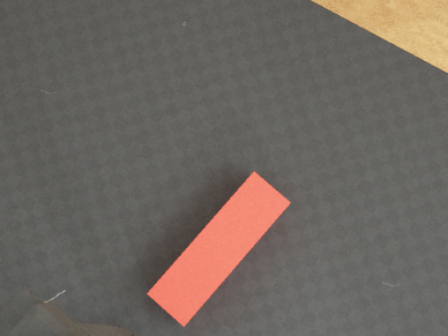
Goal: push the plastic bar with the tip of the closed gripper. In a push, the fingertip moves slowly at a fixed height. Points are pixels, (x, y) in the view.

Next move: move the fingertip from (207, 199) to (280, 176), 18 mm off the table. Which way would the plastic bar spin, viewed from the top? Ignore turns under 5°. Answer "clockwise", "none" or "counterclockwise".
clockwise
